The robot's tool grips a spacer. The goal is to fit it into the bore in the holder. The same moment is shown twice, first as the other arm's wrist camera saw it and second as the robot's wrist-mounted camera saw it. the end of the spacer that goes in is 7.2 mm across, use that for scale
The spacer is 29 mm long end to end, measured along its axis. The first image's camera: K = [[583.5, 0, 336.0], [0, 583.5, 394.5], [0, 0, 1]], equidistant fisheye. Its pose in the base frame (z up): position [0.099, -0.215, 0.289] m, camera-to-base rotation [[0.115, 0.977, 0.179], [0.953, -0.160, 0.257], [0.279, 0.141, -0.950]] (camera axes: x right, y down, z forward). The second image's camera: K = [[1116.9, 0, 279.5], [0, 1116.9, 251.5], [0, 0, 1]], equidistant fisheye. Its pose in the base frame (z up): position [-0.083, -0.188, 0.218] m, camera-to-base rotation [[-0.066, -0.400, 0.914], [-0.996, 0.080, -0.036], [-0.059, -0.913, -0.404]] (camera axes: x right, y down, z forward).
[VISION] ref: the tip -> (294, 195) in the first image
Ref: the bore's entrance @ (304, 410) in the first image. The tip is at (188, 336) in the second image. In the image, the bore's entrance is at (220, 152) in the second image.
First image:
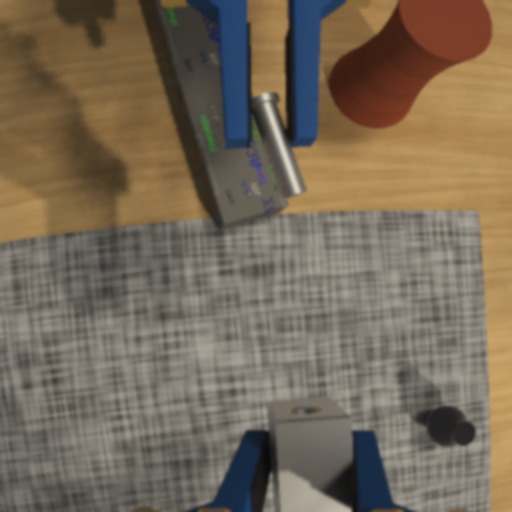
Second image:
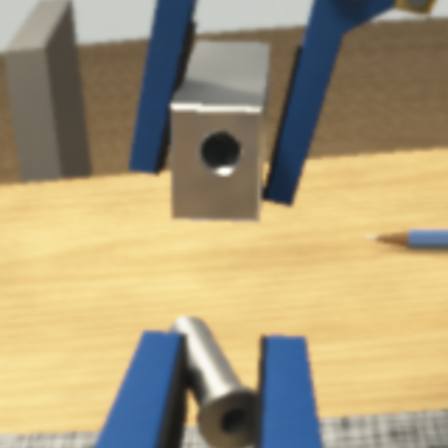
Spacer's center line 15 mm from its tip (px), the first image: (276, 144)
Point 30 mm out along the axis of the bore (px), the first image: (299, 290)
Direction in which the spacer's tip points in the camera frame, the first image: [0.32, 0.91, 0.27]
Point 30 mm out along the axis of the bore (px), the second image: (209, 201)
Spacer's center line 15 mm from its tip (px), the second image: (210, 378)
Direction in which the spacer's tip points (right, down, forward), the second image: [-0.29, -0.34, 0.90]
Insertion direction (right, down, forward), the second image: [0.01, -0.37, 0.93]
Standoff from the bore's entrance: 55.8 mm
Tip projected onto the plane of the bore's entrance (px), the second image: (212, 215)
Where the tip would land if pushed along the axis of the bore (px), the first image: (302, 399)
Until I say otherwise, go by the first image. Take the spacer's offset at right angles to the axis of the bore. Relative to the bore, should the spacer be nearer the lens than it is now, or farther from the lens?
Nearer
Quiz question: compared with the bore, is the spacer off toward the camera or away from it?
Away from it
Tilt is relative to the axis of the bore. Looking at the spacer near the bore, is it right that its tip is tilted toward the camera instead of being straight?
No
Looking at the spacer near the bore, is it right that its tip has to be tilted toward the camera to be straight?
Yes
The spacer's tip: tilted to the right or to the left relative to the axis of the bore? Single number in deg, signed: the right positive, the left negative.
+17
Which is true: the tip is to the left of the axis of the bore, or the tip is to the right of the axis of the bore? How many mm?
Left, 0.3 mm
